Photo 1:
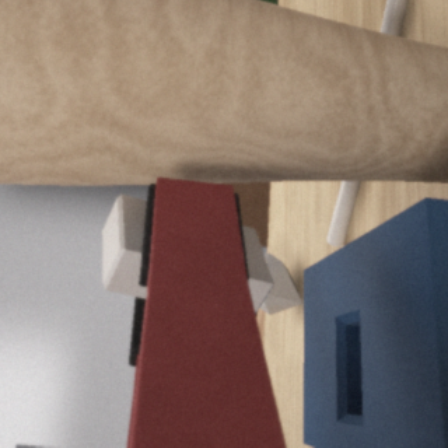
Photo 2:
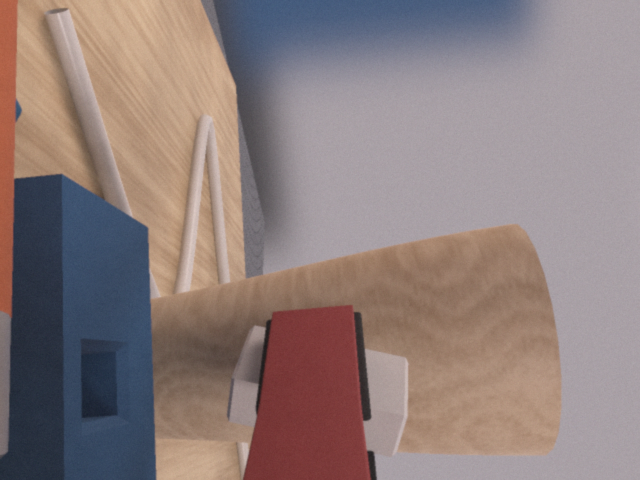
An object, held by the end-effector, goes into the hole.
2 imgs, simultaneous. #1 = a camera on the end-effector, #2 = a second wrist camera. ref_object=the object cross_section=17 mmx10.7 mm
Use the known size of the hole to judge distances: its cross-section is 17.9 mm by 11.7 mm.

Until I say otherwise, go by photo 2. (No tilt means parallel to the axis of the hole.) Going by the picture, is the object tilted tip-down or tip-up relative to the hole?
tip-up

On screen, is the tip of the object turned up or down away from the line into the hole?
up

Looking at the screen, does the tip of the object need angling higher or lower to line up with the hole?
Lower

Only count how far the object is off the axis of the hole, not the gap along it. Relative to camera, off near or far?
Far

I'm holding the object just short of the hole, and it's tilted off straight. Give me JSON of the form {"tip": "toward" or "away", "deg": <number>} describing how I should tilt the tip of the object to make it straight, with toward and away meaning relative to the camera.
{"tip": "away", "deg": 4}

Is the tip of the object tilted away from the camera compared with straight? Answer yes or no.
no

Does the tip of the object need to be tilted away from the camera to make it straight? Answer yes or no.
yes
